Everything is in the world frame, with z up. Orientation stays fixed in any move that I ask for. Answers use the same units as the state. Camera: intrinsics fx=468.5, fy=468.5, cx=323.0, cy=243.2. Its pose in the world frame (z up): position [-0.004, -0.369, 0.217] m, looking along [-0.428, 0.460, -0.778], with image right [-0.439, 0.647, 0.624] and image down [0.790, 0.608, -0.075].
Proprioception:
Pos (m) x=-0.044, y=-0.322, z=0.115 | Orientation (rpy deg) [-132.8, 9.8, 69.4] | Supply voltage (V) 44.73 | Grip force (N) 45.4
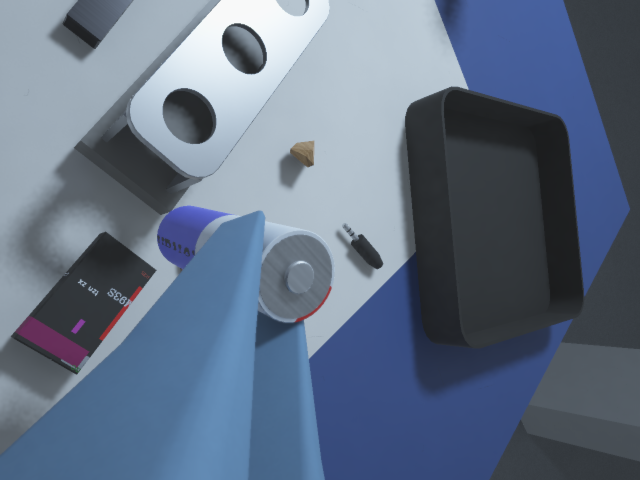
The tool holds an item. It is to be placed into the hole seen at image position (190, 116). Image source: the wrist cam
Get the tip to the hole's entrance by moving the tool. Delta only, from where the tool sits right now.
x=-0.043, y=-0.022, z=-0.016
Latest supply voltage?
44.73 V
